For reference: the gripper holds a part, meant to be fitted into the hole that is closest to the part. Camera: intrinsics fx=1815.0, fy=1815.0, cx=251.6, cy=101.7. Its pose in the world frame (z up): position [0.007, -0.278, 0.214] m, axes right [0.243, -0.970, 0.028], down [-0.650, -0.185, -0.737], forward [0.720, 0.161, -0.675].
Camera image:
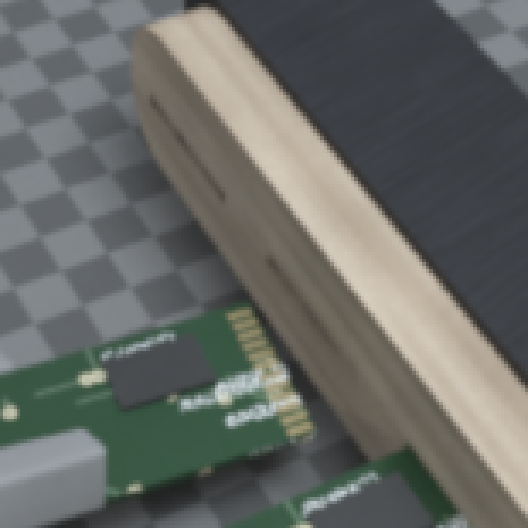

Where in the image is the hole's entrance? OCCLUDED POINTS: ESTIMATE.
(310, 315)
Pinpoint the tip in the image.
(281, 367)
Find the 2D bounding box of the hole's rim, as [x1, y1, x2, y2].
[266, 250, 357, 384]
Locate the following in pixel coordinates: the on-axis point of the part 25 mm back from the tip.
(116, 418)
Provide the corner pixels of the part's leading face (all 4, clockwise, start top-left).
(248, 300), (317, 430), (316, 437), (248, 307)
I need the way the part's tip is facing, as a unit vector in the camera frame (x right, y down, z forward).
[0.92, -0.24, 0.29]
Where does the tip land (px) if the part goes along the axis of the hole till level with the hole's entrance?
(320, 350)
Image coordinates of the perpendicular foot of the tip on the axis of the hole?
(270, 331)
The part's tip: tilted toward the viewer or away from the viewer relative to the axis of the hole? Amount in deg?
toward, 4°
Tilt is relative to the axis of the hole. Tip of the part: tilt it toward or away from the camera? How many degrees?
Away, 4°
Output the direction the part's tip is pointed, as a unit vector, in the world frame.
[0.59, -0.80, 0.01]
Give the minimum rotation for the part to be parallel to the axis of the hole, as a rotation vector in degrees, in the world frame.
[0, 0, 6]
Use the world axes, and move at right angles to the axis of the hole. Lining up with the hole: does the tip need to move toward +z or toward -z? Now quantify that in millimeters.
+z, 4.2 mm
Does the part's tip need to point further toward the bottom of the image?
No
